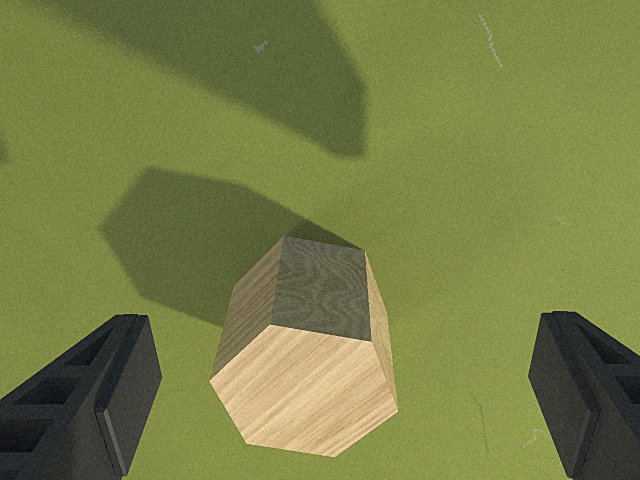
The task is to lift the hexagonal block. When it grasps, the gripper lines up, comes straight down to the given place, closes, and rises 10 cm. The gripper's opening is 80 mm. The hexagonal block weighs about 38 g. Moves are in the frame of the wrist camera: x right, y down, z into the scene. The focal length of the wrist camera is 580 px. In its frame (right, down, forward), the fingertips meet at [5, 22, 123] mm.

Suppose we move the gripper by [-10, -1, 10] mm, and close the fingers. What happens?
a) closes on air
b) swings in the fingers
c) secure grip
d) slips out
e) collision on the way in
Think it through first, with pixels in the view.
Open fingertips: [125, 332] and [474, 330]
Their height above the table: 43 mm
Way in: clear.
Between the pads: nothing. They close 2 mm short of it.
Answer: a
